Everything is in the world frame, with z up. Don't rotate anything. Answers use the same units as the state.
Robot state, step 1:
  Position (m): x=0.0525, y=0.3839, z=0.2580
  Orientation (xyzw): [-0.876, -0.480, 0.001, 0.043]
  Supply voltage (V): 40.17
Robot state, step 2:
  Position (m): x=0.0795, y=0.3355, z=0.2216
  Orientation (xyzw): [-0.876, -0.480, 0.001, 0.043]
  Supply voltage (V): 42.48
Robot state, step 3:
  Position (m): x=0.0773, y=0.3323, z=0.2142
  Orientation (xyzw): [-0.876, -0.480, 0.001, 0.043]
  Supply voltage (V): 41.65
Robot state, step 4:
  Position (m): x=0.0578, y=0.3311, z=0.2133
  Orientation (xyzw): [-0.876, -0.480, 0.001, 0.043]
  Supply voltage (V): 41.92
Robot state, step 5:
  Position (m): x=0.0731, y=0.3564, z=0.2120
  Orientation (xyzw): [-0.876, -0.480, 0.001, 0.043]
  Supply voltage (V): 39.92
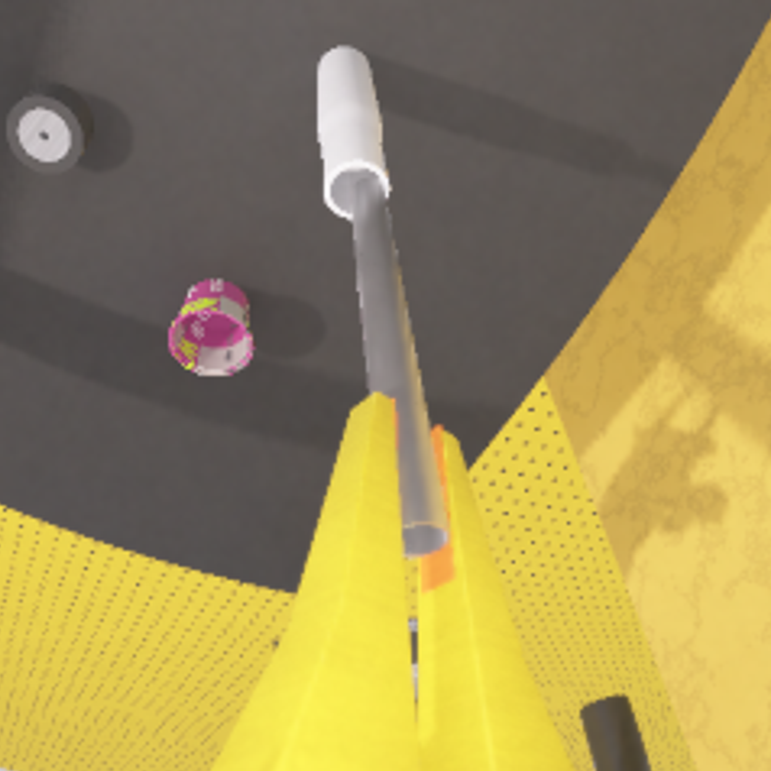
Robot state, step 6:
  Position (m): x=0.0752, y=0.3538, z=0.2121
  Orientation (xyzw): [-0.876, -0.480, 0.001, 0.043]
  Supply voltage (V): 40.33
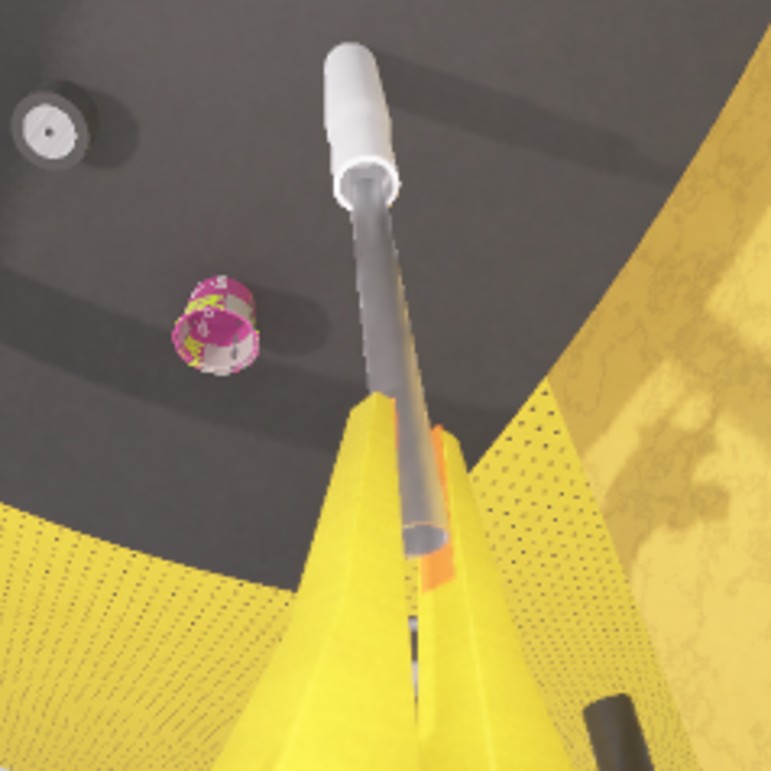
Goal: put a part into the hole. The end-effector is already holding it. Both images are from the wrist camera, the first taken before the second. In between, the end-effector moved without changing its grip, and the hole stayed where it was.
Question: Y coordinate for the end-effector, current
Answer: 0.3538

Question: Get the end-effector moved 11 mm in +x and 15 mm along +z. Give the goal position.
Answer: x=0.0862, y=0.3538, z=0.2271
